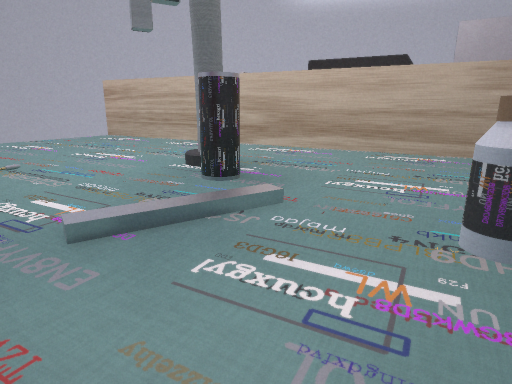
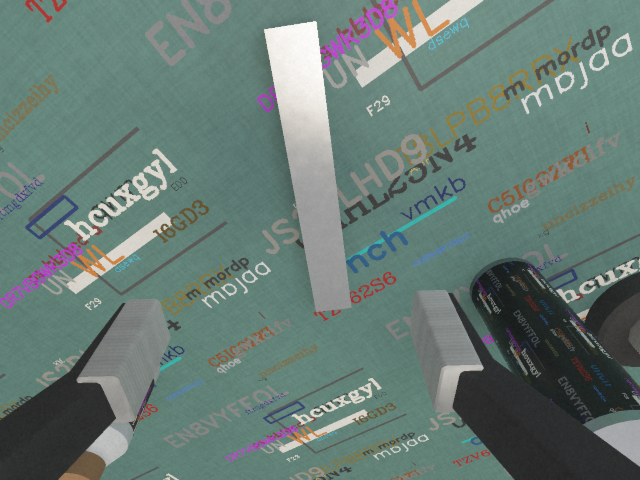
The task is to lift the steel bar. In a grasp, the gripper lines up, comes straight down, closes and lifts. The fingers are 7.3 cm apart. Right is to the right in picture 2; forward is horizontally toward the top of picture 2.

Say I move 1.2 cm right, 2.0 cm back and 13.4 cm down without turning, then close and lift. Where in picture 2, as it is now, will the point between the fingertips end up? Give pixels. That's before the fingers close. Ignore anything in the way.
[320, 194]

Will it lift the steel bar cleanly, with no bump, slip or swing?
No

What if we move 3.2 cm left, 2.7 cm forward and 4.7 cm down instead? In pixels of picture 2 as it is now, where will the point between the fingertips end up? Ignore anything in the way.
[205, 173]

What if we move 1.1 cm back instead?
[290, 342]

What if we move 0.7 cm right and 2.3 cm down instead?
[312, 270]
